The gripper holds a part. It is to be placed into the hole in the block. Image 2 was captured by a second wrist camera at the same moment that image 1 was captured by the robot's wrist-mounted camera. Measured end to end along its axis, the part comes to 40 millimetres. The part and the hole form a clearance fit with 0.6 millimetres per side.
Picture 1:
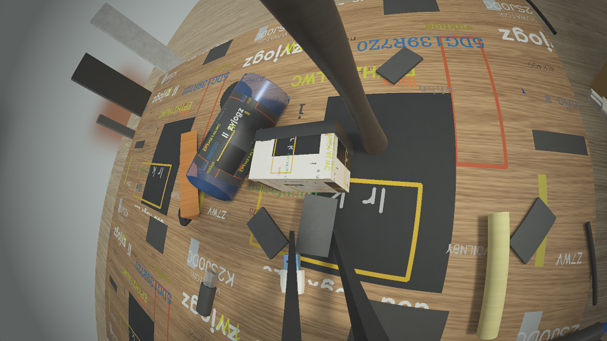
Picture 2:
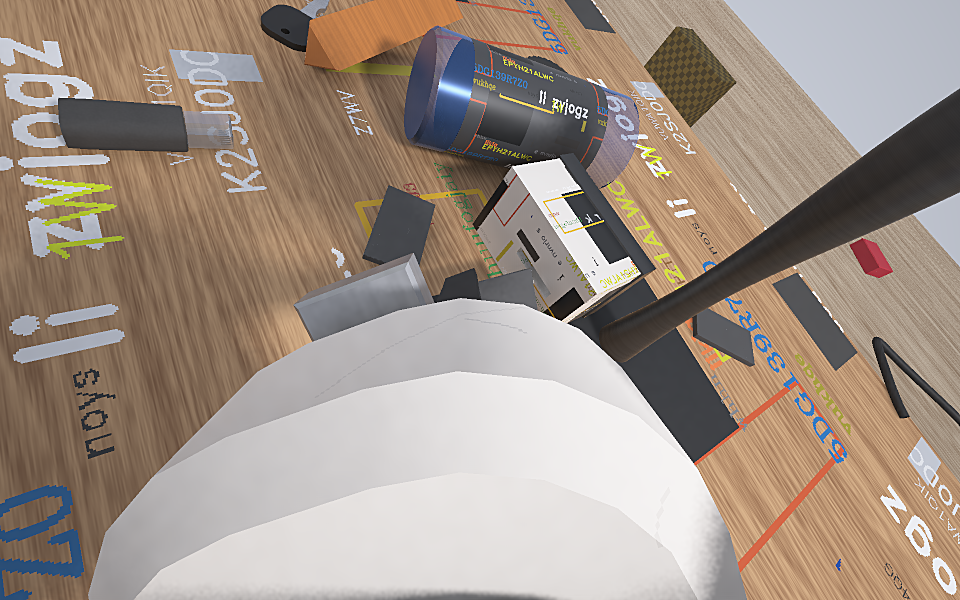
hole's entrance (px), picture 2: x=533, y=272
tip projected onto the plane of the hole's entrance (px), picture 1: x=322, y=187
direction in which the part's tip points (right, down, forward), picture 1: [0.18, -0.96, 0.22]
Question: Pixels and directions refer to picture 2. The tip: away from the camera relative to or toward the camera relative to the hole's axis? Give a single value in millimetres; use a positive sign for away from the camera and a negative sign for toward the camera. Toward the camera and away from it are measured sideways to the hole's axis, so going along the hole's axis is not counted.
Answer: -1.7
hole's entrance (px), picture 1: x=310, y=187
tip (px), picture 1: x=321, y=196
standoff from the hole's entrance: 6.2 mm
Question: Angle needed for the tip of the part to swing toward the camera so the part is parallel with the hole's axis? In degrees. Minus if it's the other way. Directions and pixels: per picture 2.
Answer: -2
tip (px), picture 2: x=533, y=295
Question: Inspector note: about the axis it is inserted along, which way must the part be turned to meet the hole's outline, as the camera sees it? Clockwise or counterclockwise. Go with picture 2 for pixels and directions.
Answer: counterclockwise
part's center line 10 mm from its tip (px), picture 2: x=514, y=301
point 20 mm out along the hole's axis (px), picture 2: x=497, y=285
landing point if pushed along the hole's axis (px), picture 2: x=543, y=291
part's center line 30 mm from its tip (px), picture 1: x=313, y=240
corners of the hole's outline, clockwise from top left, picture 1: x=294, y=186, x=324, y=186, x=326, y=188, x=296, y=187
